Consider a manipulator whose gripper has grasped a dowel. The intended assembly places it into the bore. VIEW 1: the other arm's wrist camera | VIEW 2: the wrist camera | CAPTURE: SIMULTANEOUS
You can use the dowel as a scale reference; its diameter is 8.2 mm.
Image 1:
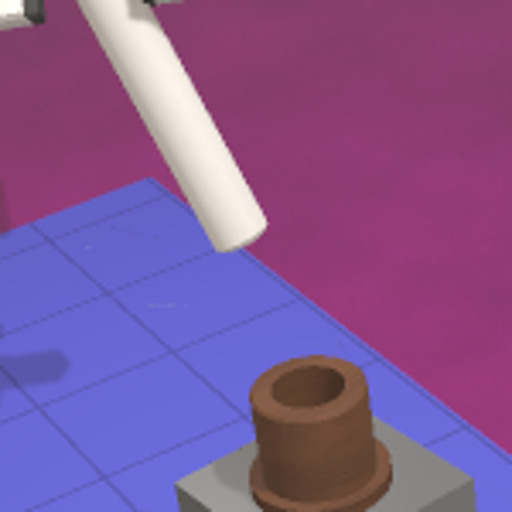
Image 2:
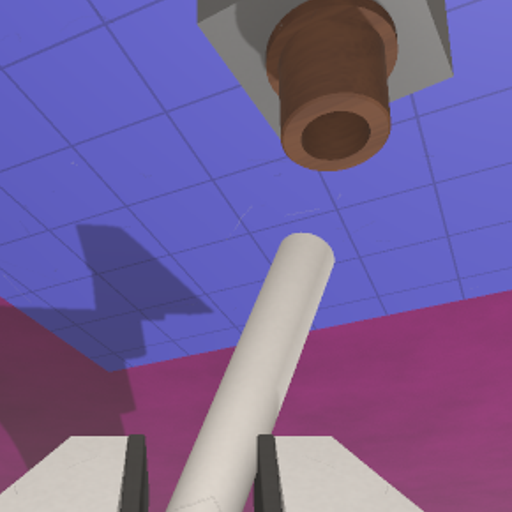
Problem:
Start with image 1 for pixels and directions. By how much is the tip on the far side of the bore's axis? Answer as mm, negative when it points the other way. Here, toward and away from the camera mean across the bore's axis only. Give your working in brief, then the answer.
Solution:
Image 1: tip at (244, 240), bore at (307, 386)
Image 2: tip at (307, 252), bore at (335, 136)
Let g be the gap along the axis, d the offset away from image 1's camera, and s the offset to the right in image 1
s ≈ -5.8 mm
In image 1 it looks 21.5 mm out along the axis: 0.84 g + 0.55 d + 0.01 s = 21.5
In image 2 it looks 14.7 mm out along the axis: 0.77 g - 0.63 d + 0.14 s = 14.7
Solving: g = 23.2 mm, d = 3.7 mm
Final answer: 3.7
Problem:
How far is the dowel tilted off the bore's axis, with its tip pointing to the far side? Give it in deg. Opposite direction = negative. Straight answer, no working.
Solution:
-15
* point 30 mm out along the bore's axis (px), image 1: (281, 204)
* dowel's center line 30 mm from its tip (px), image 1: (139, 51)
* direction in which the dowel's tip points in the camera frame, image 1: [0.48, 0.83, 0.29]
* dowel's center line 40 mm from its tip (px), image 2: (218, 476)
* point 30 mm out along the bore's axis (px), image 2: (345, 307)
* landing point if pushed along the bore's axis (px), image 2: (301, 119)
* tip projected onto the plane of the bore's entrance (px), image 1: (266, 378)
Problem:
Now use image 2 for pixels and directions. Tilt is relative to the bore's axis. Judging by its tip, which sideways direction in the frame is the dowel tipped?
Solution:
Right
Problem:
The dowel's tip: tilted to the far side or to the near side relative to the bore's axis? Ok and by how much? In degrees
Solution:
far side, 18°
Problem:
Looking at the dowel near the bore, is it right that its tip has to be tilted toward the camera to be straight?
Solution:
Yes
